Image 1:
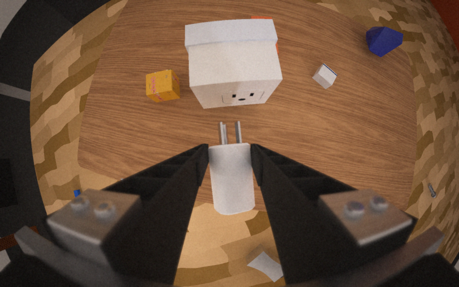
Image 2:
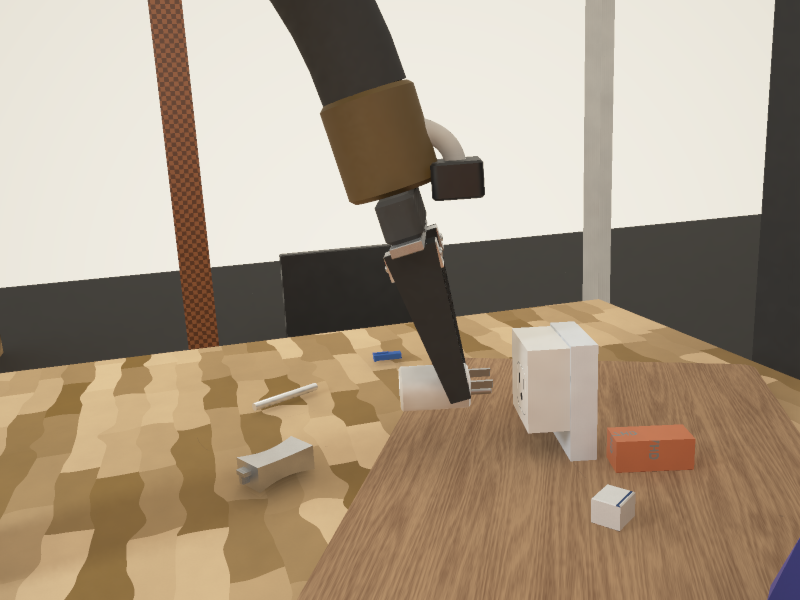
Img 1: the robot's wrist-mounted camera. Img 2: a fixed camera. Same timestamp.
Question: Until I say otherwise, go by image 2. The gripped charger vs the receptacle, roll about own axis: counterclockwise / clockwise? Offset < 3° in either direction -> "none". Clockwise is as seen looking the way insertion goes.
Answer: clockwise

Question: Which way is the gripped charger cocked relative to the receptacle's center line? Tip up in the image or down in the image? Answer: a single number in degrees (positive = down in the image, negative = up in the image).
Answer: 0

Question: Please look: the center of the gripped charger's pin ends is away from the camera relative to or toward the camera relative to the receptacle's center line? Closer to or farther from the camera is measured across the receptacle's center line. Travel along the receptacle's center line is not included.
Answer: away

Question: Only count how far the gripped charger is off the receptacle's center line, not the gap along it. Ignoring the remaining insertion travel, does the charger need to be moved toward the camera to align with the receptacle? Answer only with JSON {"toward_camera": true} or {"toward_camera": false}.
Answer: {"toward_camera": true}

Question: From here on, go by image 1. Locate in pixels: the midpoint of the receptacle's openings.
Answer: (242, 97)

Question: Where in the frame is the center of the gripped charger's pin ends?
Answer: (226, 123)

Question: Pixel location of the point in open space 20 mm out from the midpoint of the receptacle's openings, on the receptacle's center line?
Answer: (245, 123)

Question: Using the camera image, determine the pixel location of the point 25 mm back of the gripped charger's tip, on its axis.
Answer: (229, 157)

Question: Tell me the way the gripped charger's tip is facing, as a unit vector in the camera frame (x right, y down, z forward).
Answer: [-0.10, -0.99, 0.03]

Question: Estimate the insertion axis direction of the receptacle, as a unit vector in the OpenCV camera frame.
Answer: [-0.10, -0.99, 0.03]

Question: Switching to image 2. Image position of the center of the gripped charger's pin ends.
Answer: (491, 383)

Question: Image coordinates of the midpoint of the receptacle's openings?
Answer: (521, 388)

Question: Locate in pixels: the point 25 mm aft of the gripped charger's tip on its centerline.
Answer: (454, 385)

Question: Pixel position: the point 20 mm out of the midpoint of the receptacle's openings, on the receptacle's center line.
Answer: (491, 389)

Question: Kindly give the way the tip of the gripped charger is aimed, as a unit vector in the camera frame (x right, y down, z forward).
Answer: [1.00, -0.06, 0.03]

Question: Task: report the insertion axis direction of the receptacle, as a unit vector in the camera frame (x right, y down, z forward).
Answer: [1.00, -0.06, 0.03]

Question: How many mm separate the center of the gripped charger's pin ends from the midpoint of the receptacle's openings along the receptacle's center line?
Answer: 18.1 mm

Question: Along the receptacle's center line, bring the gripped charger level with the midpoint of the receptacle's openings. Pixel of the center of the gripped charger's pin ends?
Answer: (517, 381)

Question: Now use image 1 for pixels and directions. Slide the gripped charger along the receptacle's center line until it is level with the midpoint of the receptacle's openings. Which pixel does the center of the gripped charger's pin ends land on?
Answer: (223, 99)

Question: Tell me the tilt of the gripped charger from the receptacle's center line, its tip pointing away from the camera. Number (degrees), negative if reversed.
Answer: 0

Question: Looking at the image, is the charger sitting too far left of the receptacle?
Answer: Yes

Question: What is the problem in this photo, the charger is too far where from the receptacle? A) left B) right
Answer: A
